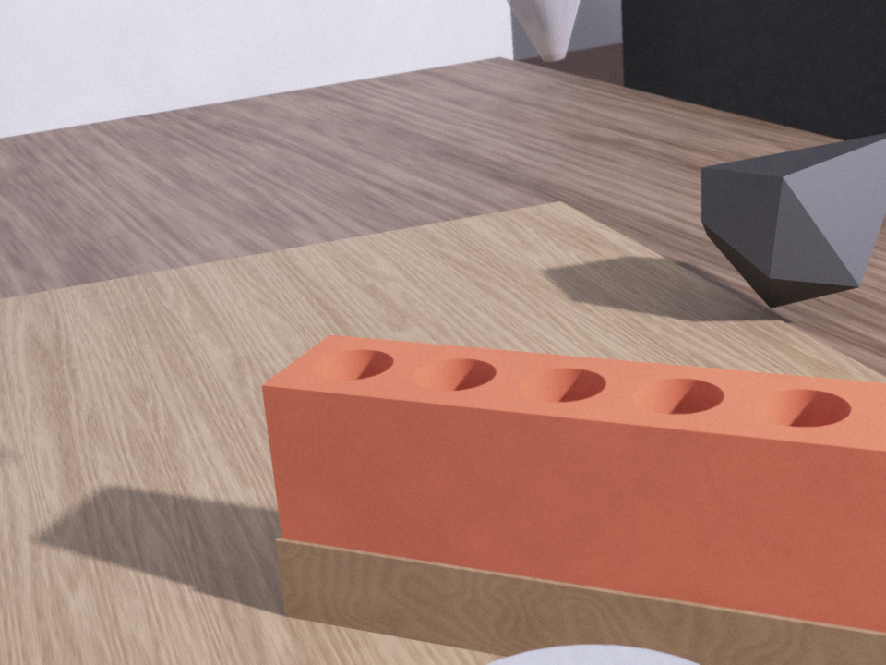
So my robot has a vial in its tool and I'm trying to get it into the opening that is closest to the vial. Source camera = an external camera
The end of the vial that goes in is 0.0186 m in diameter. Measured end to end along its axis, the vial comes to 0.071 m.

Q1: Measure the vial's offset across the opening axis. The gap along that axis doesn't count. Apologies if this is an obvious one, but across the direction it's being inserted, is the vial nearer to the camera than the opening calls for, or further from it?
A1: further
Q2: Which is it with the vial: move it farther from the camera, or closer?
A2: Move it closer to the camera, 5.7 mm.
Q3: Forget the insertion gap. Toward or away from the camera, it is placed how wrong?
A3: Too far away from the camera
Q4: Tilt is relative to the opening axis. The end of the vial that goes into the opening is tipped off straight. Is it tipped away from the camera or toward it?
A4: away
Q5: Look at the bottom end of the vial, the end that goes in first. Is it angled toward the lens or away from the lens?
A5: away
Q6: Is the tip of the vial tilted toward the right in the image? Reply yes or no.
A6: yes
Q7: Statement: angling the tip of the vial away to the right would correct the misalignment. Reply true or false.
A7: false
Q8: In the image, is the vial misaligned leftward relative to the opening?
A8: No
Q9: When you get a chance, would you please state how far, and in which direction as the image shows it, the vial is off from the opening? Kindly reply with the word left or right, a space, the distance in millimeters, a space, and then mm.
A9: right 1.8 mm
